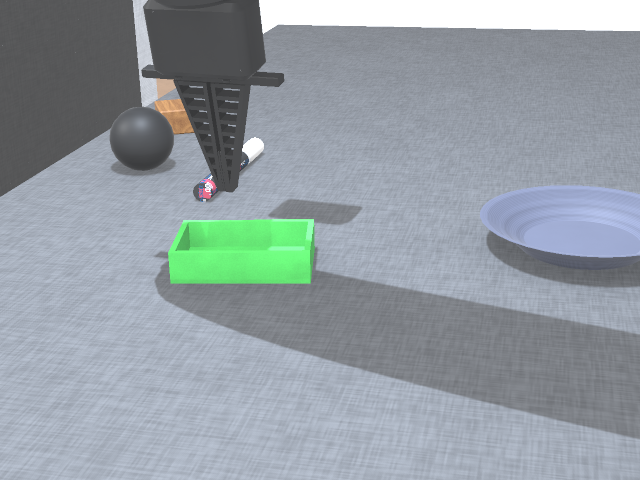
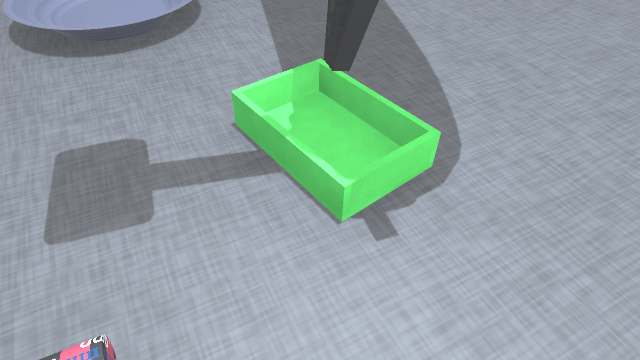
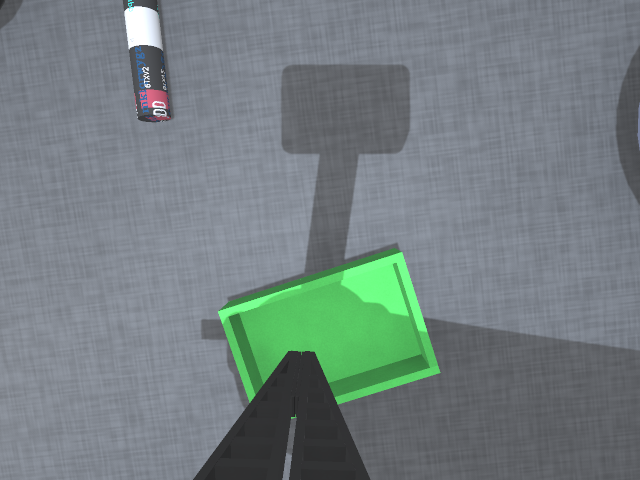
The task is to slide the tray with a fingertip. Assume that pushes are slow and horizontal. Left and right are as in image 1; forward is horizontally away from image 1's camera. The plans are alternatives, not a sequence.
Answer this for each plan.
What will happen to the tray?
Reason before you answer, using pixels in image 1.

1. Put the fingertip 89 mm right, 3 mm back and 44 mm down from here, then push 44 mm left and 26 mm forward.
Center of mass: (245, 254)
Path: (359, 248) to (297, 235)
Looking along the push, its line passes 43 mm right of the center of mass.
Pushing on the right turns it counterclockwise.
Answer: It slides, and turns counterclockwise by about 20° (seen from above).

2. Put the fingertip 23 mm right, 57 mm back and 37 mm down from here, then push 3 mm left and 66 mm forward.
Center of mass: (245, 254)
Path: (259, 272) to (260, 234)
Looking along the push, its line passes 11 mm right of the center of mass.
Pushing on the right turns it counterclockwise.
Answer: It slides, and turns counterclockwise by about 25° (seen from above).
